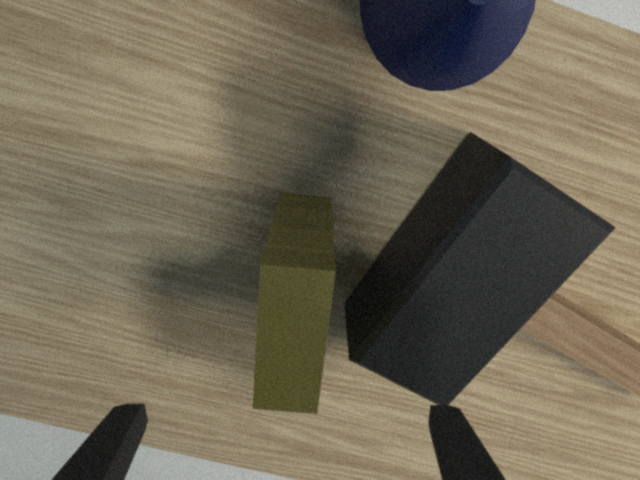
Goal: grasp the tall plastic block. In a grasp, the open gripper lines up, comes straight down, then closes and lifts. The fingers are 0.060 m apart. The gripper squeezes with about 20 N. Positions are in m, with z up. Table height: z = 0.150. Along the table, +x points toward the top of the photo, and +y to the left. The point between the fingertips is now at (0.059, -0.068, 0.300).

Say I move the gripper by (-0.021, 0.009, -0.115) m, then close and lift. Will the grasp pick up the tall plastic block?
Yes

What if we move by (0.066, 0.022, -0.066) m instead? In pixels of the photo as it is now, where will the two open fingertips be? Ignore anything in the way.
(115, 65) and (324, 65)

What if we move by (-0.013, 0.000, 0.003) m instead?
(151, 469) and (426, 470)

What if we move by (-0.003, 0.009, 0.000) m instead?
(108, 422) and (387, 424)

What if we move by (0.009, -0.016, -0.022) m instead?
(236, 320) and (478, 321)

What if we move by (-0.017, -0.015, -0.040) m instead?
(249, 356) and (445, 357)

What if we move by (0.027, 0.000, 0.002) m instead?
(120, 307) and (445, 309)
